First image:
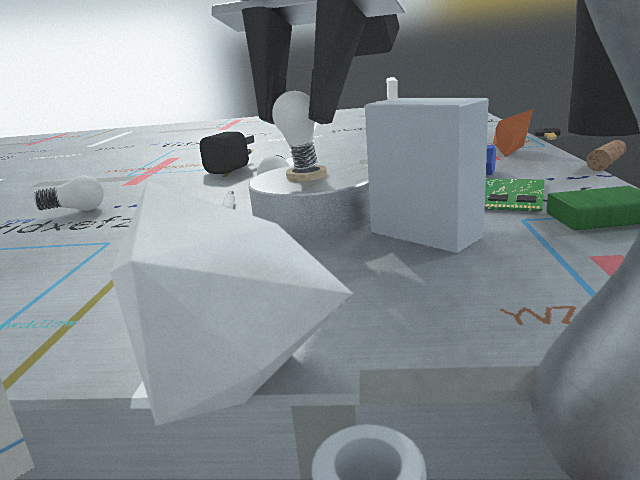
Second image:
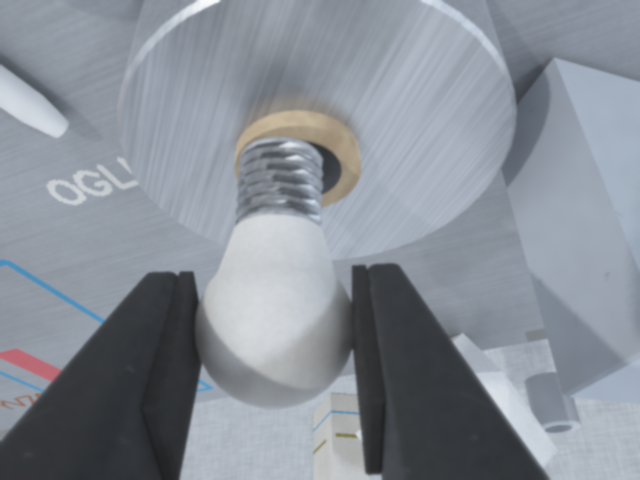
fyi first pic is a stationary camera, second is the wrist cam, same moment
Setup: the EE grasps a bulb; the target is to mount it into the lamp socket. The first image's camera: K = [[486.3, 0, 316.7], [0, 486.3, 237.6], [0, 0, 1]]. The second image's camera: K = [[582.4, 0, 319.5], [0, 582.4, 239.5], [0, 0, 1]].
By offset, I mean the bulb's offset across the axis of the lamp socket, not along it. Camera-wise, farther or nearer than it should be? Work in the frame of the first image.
Farther
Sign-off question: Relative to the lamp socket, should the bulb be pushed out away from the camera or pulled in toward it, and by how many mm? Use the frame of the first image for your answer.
In toward the camera, 5.7 mm
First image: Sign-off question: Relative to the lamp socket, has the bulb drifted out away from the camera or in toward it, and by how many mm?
Out away from the camera, 5.7 mm
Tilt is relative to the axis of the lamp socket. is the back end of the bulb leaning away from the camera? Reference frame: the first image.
no
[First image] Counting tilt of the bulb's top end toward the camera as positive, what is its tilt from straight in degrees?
8.6°
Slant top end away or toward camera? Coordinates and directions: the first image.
away
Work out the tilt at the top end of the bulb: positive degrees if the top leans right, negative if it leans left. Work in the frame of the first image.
-6.5°
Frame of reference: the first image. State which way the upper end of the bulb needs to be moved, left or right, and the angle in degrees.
Right, 6.5 degrees
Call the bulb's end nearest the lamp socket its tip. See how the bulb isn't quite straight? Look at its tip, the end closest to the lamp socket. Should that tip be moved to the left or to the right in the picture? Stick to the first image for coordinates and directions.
Left
